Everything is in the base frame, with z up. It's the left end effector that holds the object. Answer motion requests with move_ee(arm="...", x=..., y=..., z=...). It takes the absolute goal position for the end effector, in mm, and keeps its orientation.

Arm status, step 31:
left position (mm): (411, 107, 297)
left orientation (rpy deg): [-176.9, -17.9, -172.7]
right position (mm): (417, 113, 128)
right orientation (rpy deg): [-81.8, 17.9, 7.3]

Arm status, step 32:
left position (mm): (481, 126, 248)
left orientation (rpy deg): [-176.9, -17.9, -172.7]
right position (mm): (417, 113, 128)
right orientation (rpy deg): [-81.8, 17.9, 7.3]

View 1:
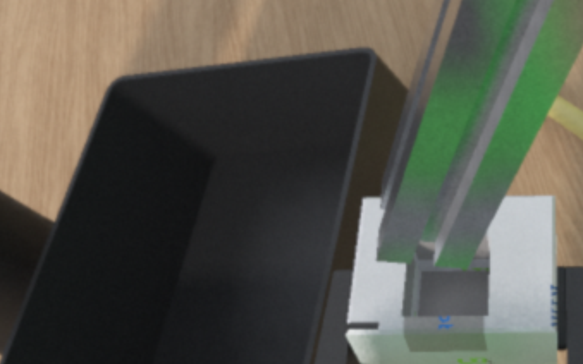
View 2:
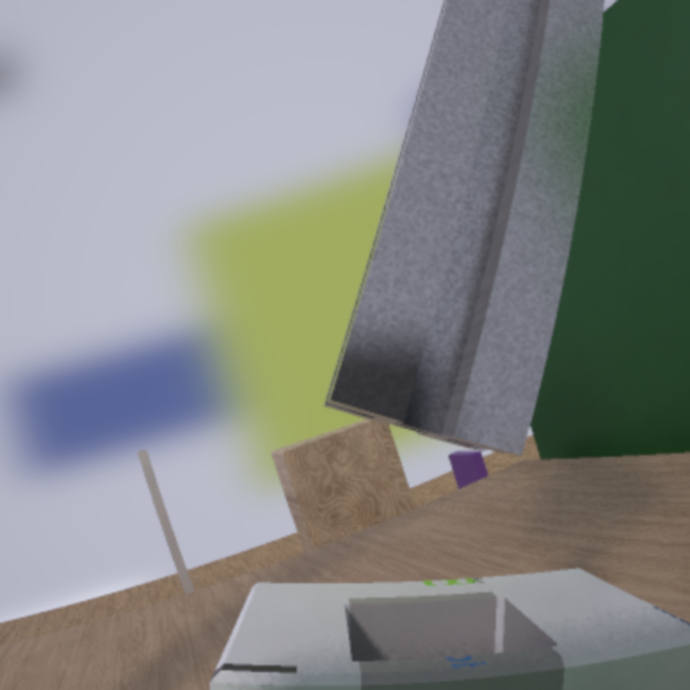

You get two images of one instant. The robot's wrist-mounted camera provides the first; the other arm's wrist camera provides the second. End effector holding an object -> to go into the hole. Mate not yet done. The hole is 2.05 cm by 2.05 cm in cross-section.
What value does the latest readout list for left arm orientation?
[-176.9, -17.9, -172.7]
